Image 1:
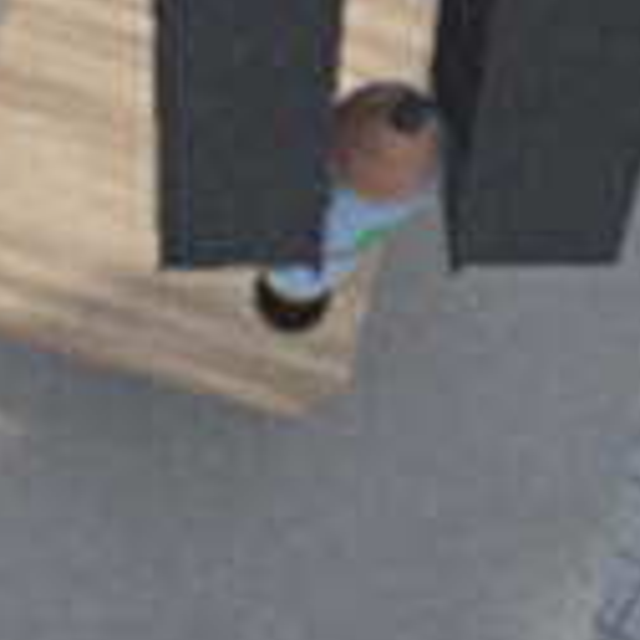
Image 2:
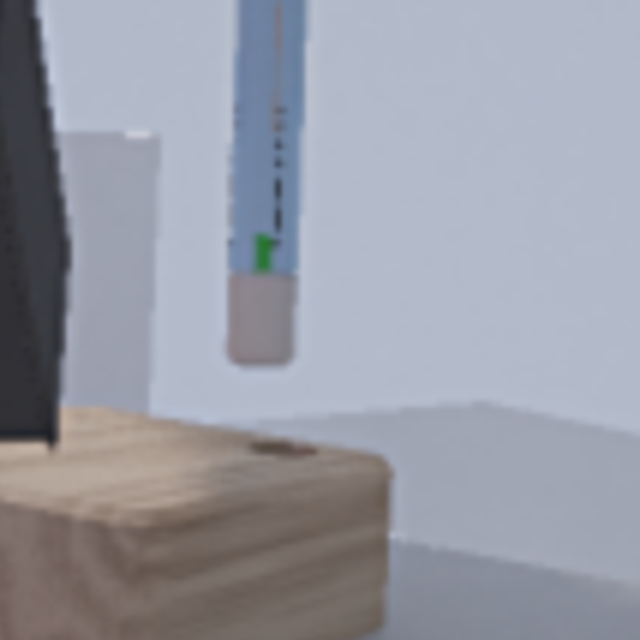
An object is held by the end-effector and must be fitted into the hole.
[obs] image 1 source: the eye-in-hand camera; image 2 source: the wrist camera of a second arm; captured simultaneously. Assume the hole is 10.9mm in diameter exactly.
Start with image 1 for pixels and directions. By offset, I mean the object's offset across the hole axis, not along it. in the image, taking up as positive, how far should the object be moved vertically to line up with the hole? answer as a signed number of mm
-3.8 mm
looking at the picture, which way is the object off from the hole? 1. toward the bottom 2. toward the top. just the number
2
